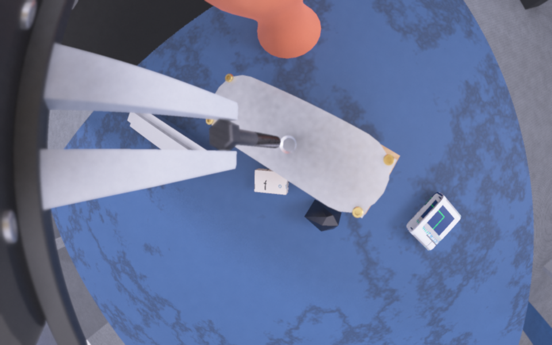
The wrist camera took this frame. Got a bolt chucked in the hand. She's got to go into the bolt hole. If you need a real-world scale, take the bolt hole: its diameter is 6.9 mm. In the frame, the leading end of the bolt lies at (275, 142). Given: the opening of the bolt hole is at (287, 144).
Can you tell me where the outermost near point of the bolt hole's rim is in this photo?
(294, 145)
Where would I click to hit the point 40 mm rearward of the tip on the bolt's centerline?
(225, 135)
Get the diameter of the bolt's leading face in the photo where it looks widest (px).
12 px
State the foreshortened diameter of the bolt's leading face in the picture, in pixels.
11 px
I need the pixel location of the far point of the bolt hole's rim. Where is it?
(281, 143)
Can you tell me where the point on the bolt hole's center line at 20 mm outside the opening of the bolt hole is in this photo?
(270, 142)
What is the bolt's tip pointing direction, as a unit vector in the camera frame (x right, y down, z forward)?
[0.43, -0.05, 0.90]
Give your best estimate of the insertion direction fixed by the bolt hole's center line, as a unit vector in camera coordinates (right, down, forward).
[0.43, -0.05, 0.90]
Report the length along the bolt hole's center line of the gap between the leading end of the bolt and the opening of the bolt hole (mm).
7.2 mm
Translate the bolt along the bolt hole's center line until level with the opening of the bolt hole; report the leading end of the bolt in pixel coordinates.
(281, 142)
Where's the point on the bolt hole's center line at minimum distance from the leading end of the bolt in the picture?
(282, 143)
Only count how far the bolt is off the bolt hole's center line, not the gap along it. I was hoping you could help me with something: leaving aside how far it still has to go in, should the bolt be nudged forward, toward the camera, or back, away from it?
forward
